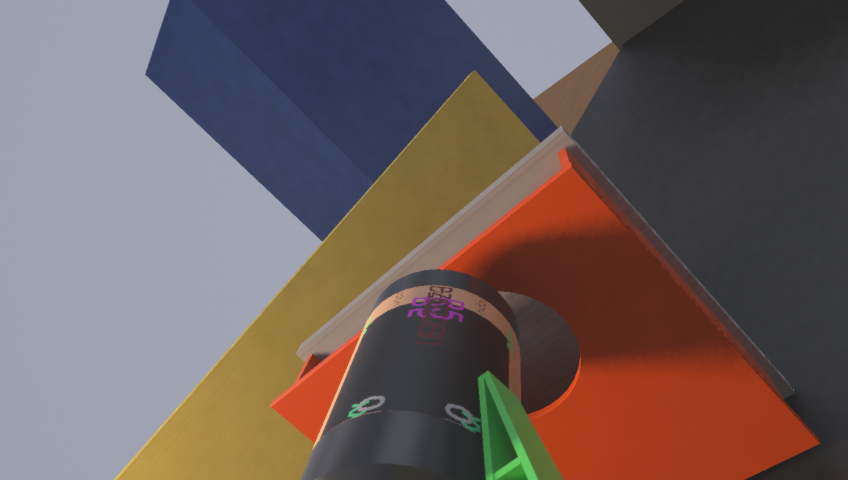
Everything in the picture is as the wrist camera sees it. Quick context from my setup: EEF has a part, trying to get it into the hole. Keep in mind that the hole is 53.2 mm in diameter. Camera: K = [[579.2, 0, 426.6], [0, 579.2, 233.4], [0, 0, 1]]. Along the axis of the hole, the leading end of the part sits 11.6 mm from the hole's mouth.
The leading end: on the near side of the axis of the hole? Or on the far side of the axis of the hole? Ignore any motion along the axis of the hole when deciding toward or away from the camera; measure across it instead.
Near side
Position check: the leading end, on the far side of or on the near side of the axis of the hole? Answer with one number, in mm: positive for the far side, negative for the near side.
-16.1
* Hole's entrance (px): (498, 360)
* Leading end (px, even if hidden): (443, 333)
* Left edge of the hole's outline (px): (420, 350)
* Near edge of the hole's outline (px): (508, 292)
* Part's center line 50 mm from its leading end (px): (419, 455)
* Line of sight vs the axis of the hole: 36°
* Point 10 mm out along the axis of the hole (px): (498, 379)
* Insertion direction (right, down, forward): [0.14, -0.41, 0.90]
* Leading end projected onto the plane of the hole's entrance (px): (447, 313)
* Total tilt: 0°
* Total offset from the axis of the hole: 24.5 mm
